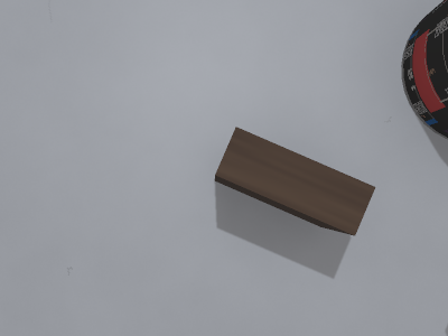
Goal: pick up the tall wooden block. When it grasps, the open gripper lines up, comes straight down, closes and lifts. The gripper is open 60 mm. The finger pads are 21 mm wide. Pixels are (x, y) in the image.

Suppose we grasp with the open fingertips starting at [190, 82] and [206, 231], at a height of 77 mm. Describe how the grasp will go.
It slips out as the fingers close.
